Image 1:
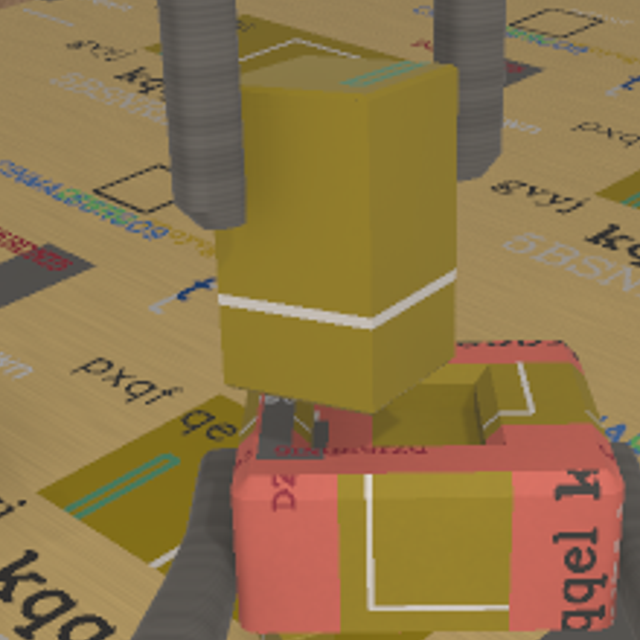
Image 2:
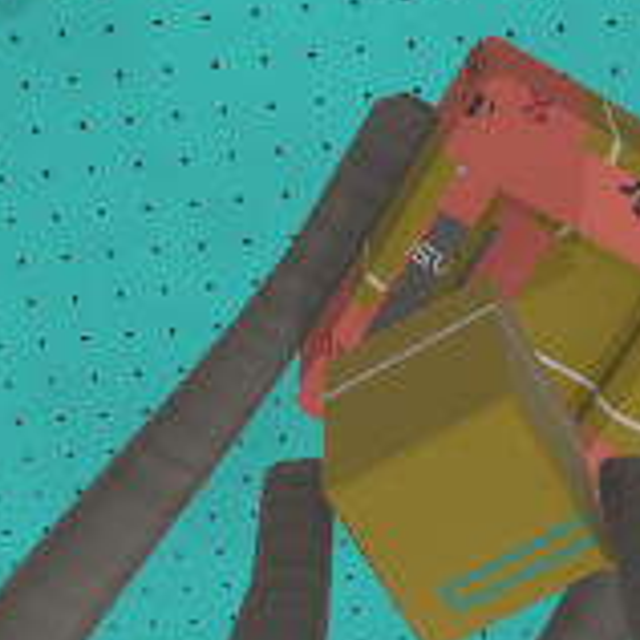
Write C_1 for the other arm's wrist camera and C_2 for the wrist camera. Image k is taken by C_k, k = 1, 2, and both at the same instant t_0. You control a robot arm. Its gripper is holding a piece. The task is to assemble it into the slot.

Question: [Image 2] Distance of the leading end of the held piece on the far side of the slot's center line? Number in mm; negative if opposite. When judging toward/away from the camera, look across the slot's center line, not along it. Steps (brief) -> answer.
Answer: Image 2: tip at (451, 390), slot at (535, 336)
Image 1: tip at (341, 374), slot at (395, 403)
Let g be the gap along the axis, d the offset away from image 2's camera, and s the offset to the right in image 2
s ≈ -8.0 mm
In image 2 it looks 3.1 mm out along the axis: 0.38 g + 0.92 d + 0.05 s = 3.1
In image 1 it looks 2.8 mm out along the axis: 0.92 g - 0.31 d + 0.26 s = 2.8
Solving: g = 5.8 mm, d = 1.4 mm
Answer: +1.4
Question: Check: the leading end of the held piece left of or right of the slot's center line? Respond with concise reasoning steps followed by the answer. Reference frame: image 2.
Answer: Tip at (451, 390), slot at (535, 336)
Gap along the axis ≈ 5.8 mm
Pushed straight in, it lands at (449, 364)
Its miss has a component of 89.6 px left
Scale that way ≈ 11.25 px/mm
Offset = 89.6 / 11.25 = 8.0 mm
Answer: left
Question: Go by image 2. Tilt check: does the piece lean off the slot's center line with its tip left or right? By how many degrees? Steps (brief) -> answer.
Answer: Tip at (451, 390)
20 mm back along its center line: (463, 486)
If it were straight, that would be at (460, 492)
The difference has a component of 4.0 px right
At about 12.81 px/mm, that's 4.0 / 12.81 = 0.3 mm
Its rear end leans asin(0.3 / 20) = 1° that way, so its tip points left
Answer: 1 deg left
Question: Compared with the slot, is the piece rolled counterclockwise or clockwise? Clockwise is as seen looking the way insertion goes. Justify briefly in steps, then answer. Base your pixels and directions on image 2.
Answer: Across its tip, its midline runs from (376, 431) to (528, 349)
Matched to the slot, that would run from (407, 460) to (496, 319)
So it's rolled about 30° clockwise
Answer: clockwise
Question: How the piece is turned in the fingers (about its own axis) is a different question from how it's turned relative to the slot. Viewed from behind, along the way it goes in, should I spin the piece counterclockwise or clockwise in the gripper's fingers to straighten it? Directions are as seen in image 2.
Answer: clockwise
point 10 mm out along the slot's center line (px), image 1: (395, 309)
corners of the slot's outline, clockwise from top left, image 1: (313, 372), (474, 369), (487, 437), (308, 441)
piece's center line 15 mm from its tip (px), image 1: (337, 220)
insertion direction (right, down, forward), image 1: [0.04, 0.89, 0.46]
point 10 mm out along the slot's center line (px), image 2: (544, 381)
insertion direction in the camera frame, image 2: [0.01, -0.45, 0.89]
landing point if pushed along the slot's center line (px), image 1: (342, 429)
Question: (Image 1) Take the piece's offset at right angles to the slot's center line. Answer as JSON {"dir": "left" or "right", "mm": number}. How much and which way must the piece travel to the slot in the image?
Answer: {"dir": "right", "mm": 5.3}
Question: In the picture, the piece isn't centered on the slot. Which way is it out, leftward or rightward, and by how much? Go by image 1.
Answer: Leftward, 5.3 mm
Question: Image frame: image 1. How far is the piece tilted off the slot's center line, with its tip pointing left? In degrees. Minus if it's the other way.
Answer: 0
